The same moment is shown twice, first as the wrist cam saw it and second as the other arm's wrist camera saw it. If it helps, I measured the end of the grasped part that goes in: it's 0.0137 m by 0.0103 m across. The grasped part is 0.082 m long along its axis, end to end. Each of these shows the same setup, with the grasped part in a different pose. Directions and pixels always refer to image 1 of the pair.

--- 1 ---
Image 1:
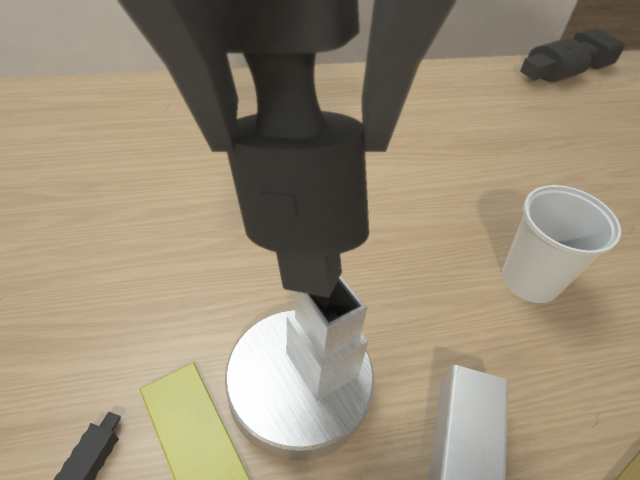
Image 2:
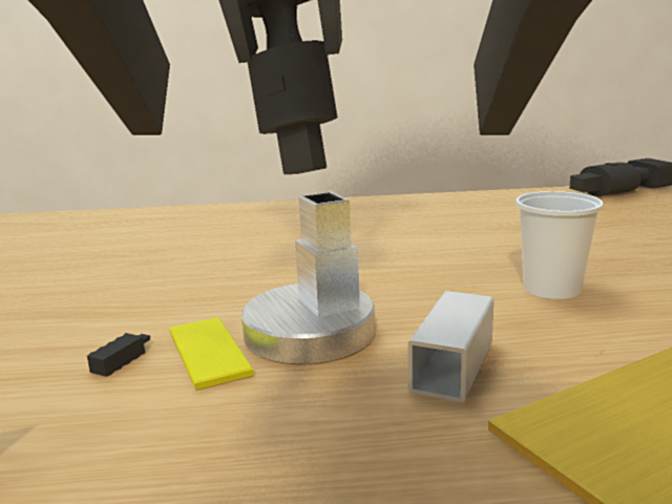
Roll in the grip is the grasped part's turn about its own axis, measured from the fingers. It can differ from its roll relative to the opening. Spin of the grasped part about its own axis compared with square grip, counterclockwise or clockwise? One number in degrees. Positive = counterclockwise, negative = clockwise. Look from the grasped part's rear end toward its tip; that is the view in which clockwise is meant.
-21

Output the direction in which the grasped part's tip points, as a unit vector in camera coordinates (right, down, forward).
[0.10, 0.81, 0.58]

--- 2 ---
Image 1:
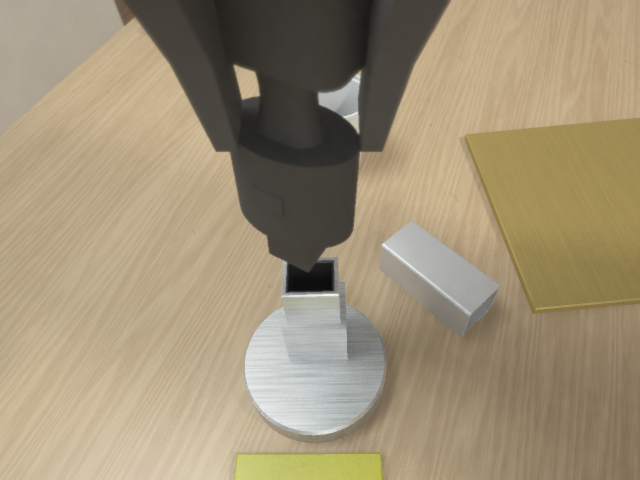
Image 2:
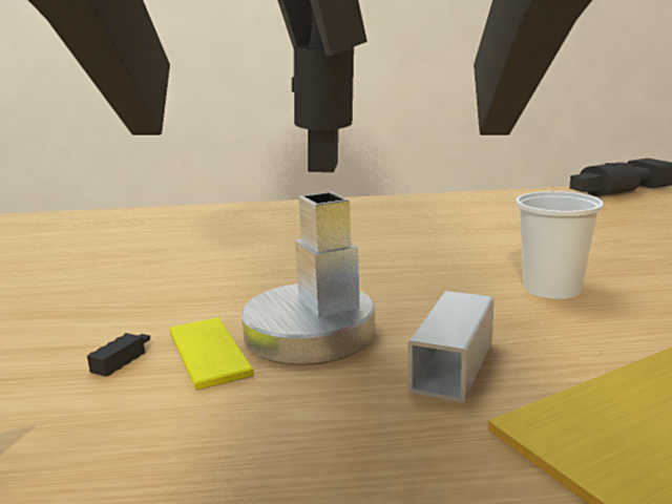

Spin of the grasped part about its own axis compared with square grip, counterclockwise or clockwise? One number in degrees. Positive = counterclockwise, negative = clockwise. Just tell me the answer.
-30

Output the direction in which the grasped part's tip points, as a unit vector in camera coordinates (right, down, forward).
[0.00, 0.63, 0.78]
